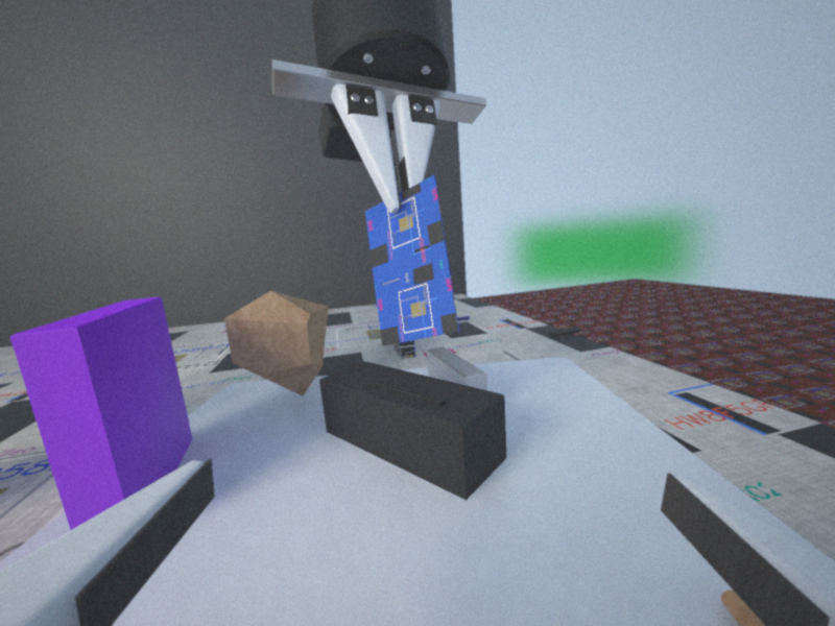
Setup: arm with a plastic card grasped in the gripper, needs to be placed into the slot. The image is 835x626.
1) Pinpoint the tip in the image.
[417, 339]

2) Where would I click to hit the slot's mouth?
[401, 388]

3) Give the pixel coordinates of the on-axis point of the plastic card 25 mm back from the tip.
[411, 295]

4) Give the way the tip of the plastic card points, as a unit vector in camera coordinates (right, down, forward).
[0.14, 0.98, -0.14]

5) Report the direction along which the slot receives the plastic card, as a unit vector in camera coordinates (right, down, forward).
[0.08, 0.98, 0.20]

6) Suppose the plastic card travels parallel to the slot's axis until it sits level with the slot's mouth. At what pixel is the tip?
[421, 384]

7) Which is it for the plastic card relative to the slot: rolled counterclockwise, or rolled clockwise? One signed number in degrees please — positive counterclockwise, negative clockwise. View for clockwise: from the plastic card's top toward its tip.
4.8

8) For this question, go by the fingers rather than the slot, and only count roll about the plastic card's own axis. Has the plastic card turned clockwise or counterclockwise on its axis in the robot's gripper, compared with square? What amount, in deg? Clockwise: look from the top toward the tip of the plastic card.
29.9° counterclockwise

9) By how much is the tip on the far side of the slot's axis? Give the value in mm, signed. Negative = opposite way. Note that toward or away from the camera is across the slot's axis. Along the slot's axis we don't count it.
3.7

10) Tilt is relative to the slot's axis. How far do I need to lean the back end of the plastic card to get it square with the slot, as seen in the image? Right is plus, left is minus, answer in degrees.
2.7°

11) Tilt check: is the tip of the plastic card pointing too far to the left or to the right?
right

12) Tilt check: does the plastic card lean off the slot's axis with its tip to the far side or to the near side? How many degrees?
19.4° to the near side

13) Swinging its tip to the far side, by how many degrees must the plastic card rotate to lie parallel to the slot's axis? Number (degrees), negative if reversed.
19.4

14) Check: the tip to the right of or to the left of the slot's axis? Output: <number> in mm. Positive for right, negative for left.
11.4

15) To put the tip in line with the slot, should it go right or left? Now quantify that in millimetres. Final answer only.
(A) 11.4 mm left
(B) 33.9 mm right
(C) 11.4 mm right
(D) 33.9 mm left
A
